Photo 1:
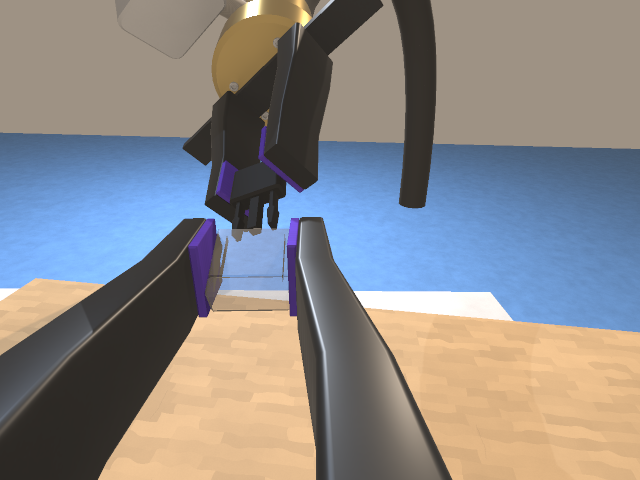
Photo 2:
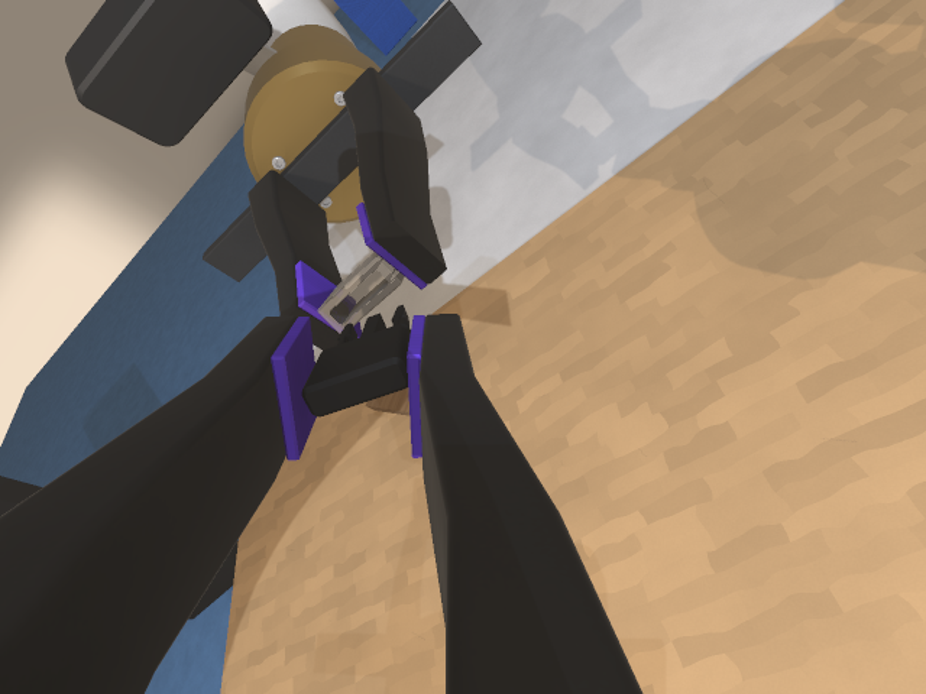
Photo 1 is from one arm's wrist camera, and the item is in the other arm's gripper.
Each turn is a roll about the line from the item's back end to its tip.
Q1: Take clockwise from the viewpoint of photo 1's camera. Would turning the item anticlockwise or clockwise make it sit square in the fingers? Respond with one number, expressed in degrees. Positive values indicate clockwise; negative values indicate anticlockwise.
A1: -19
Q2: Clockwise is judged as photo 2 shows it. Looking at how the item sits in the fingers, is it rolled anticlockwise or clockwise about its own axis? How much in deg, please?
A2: anticlockwise, 19 degrees
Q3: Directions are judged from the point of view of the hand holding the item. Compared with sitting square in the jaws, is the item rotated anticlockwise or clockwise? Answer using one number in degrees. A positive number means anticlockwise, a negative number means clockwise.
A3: 19
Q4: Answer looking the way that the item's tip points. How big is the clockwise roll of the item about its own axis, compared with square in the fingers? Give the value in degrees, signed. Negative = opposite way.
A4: -19
